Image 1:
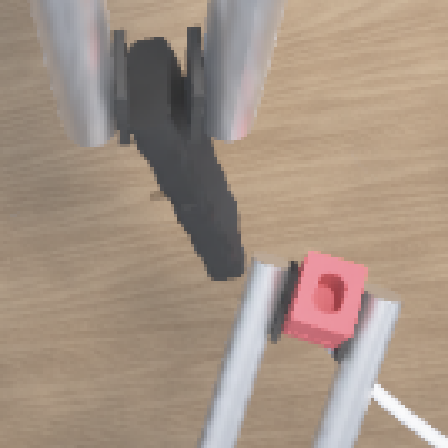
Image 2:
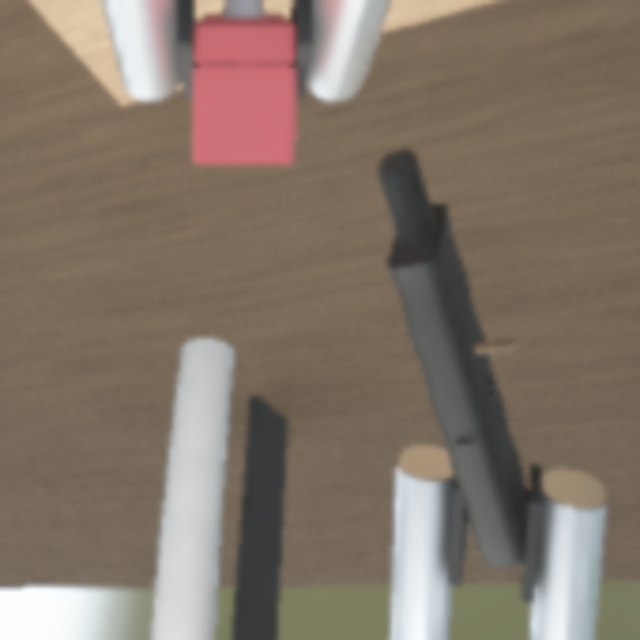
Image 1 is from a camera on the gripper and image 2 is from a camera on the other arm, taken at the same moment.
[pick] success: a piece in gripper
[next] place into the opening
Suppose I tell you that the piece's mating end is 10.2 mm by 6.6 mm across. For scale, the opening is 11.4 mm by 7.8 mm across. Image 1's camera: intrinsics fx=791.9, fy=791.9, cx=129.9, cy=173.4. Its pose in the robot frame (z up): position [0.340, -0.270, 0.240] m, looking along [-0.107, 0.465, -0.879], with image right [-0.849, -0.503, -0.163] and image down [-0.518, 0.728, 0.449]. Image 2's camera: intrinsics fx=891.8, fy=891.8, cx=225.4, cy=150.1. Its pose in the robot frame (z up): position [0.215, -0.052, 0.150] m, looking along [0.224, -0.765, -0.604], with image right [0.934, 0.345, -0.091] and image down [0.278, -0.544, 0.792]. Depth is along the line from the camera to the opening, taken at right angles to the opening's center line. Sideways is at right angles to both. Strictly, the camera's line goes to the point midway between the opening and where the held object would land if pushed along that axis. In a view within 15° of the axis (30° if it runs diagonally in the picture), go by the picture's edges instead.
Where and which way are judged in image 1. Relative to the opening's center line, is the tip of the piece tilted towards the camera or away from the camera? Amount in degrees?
Towards, 1°
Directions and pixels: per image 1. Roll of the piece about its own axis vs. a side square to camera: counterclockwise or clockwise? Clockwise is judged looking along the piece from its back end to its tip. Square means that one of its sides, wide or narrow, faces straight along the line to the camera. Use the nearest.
Clockwise
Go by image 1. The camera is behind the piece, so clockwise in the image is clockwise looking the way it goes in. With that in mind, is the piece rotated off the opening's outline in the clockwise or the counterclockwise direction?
It's rotated off in the counterclockwise direction.
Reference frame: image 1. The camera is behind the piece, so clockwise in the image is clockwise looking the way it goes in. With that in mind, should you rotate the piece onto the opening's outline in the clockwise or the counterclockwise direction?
Rotate it in the clockwise direction.
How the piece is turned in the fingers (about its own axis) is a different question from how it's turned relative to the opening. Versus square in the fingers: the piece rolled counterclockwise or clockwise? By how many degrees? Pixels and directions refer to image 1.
Clockwise, 2°
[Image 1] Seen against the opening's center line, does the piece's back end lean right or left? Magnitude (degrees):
Left, 20°
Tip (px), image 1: (234, 262)
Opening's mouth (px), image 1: (330, 292)
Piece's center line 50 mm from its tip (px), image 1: (189, 168)
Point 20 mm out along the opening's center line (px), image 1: (345, 275)
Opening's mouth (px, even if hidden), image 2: (243, 151)
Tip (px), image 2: (396, 160)
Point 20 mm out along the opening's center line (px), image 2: (242, 259)
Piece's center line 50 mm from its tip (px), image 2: (466, 391)
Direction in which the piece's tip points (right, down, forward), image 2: [-0.33, -0.90, -0.28]
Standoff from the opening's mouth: 0.16 cm
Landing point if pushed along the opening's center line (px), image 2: (396, 151)
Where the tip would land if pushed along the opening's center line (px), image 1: (233, 263)
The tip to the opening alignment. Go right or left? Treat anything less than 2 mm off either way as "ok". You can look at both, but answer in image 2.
Left
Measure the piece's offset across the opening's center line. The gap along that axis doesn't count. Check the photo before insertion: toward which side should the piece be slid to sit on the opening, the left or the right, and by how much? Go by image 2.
The left, 27.2 mm
